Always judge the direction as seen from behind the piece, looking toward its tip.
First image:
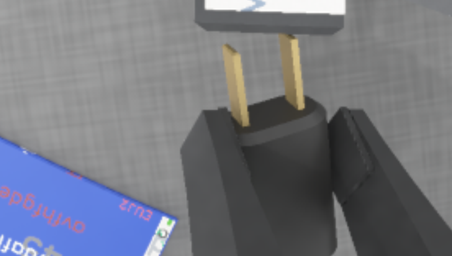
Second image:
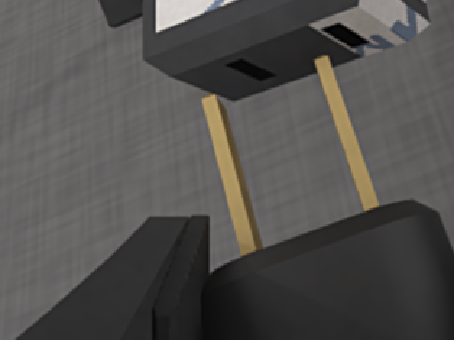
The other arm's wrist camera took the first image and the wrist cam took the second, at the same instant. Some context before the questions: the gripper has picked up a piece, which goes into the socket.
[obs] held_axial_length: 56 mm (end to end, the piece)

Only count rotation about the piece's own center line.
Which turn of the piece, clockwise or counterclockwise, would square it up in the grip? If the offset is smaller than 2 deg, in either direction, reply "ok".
Clockwise
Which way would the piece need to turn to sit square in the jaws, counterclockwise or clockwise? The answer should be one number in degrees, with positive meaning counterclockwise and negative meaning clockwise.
-4.4
